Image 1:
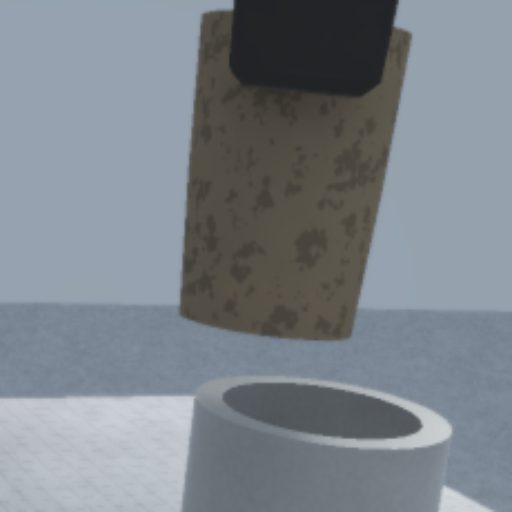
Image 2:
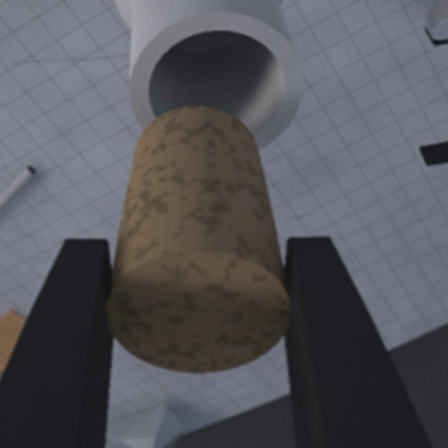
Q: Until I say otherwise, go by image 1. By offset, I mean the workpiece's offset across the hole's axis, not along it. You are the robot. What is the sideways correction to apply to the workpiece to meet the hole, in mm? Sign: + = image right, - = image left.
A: +8.4 mm

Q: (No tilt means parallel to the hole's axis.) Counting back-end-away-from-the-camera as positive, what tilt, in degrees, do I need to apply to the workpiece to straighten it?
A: -3 degrees

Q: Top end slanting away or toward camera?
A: away

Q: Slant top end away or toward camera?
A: toward

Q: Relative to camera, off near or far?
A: Far

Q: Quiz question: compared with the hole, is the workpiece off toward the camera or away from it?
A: Away from it

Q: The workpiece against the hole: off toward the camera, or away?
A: away
